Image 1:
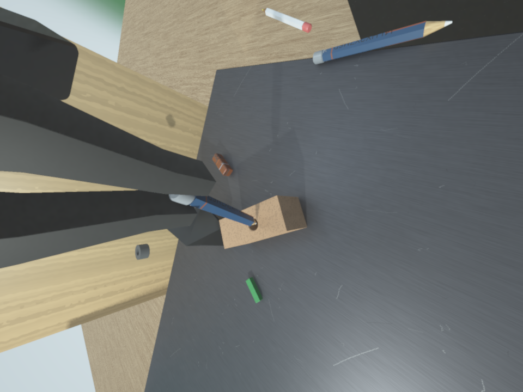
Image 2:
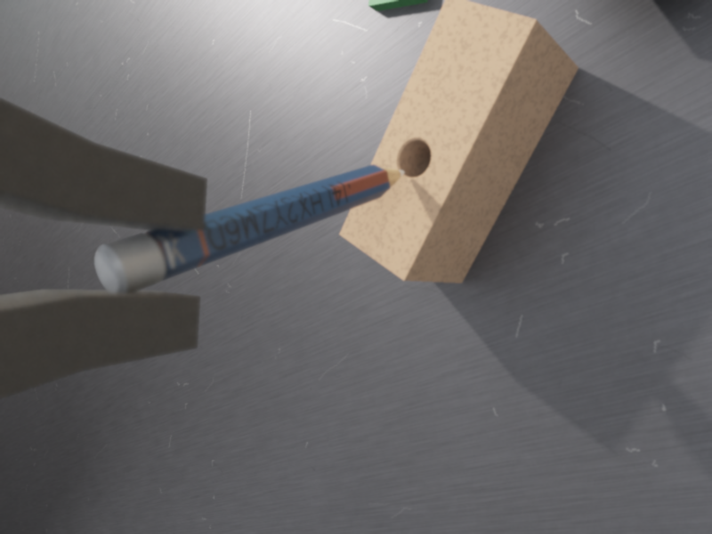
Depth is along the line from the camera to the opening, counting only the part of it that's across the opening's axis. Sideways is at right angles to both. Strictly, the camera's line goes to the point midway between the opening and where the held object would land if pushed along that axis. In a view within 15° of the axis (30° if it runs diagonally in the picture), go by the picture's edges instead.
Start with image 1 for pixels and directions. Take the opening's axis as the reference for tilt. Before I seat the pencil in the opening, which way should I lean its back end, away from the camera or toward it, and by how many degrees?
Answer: Away from the camera, by 18 degrees.
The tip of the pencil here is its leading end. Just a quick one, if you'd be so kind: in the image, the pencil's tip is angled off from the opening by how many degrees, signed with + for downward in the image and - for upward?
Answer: +12°
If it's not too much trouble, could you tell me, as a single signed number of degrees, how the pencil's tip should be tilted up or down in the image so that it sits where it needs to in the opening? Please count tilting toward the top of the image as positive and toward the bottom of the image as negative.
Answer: +12°
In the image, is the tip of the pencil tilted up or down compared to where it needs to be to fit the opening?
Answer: down
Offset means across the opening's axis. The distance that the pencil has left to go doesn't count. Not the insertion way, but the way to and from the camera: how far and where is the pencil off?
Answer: 5.1 mm too close to the camera
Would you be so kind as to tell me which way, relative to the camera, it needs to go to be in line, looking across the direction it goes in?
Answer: Away from the camera
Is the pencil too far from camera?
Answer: No
